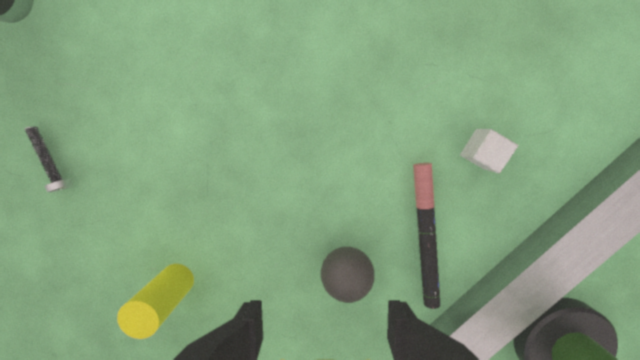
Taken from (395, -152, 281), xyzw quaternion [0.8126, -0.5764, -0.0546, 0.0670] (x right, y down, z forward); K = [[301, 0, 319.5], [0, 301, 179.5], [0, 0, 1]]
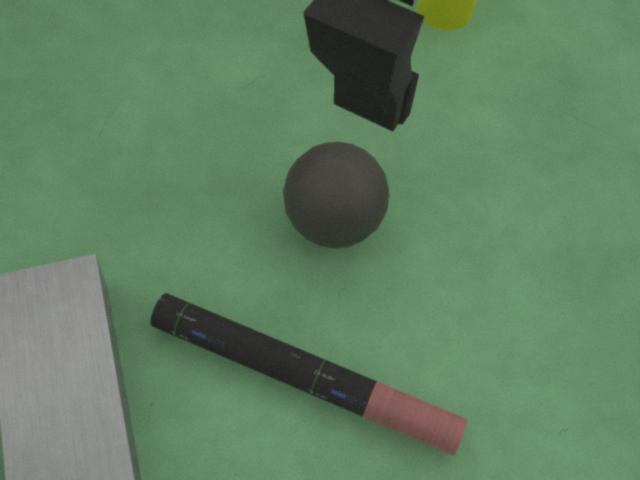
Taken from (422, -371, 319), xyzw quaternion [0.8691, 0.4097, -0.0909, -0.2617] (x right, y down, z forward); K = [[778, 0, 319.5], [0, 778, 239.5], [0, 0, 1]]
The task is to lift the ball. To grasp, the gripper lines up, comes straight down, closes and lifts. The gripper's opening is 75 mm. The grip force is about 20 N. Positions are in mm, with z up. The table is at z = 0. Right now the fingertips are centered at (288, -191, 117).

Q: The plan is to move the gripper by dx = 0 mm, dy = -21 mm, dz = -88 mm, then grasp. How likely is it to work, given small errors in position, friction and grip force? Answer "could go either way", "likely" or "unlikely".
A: likely

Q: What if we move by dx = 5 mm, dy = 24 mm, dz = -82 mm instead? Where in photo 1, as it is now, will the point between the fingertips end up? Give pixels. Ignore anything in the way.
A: (300, 246)

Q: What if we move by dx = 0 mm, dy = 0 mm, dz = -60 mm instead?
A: (324, 272)

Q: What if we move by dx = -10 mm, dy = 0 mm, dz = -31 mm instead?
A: (320, 304)

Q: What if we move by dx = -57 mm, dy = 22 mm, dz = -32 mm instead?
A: (270, 348)
